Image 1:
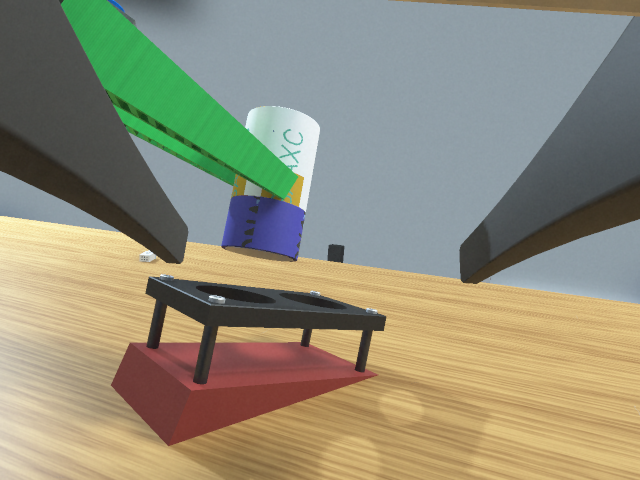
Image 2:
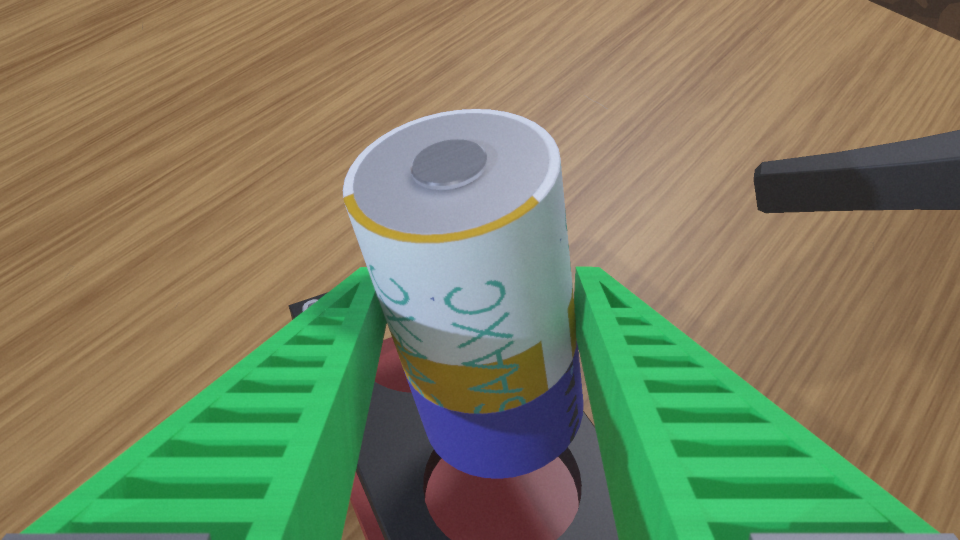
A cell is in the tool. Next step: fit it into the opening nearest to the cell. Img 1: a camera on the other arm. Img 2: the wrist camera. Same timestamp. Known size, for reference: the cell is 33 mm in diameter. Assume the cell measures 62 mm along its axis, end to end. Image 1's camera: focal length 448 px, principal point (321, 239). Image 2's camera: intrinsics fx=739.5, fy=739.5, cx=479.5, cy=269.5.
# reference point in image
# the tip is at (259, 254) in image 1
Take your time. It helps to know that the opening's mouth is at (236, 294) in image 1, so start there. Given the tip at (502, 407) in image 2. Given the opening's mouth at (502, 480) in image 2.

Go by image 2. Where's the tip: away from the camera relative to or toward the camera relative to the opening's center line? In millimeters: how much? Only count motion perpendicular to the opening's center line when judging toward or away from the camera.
Away, 6.1 mm

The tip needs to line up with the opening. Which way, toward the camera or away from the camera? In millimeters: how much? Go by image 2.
Toward, 6.1 mm

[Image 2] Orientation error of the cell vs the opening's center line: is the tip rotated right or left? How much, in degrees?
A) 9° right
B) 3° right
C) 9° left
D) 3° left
A

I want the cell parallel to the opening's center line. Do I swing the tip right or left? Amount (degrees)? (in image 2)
Left, 9°
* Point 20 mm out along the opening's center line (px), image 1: (246, 248)
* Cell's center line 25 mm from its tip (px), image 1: (269, 199)
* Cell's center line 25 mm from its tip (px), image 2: (485, 327)
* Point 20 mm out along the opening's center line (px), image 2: (504, 428)
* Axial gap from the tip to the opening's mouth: 18.3 mm
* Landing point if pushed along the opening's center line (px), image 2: (501, 456)
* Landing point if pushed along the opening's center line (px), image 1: (250, 296)

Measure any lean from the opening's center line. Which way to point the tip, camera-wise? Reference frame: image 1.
Away from the camera.

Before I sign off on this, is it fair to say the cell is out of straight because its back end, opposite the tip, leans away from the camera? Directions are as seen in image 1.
Yes
